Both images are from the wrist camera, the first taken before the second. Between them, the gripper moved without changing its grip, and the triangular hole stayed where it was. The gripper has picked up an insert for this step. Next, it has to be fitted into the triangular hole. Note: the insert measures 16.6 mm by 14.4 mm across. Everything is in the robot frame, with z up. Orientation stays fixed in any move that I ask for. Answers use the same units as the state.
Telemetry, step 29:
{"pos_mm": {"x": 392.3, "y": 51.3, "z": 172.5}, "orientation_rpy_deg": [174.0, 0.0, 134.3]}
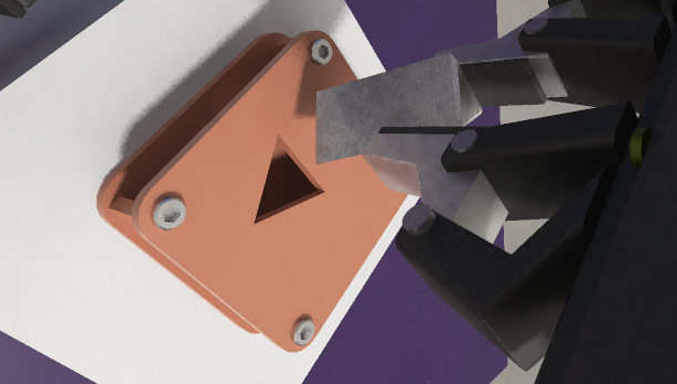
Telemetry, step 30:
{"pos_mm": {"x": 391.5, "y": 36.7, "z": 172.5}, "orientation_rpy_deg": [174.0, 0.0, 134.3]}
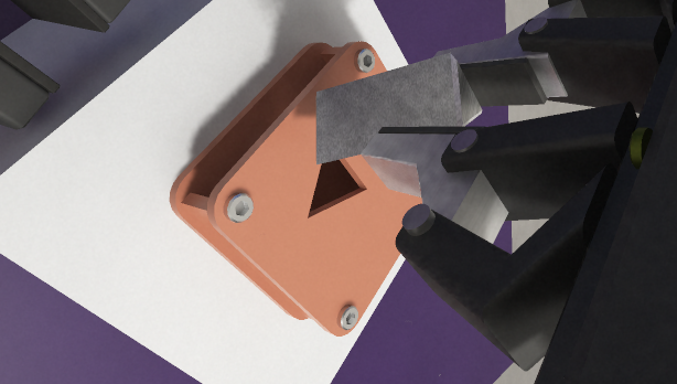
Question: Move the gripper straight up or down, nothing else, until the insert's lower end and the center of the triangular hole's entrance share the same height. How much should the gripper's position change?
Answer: {"x": 0.0, "y": 0.0, "z": -9.6}
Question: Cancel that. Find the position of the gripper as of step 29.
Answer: {"x": 392.3, "y": 51.3, "z": 172.5}
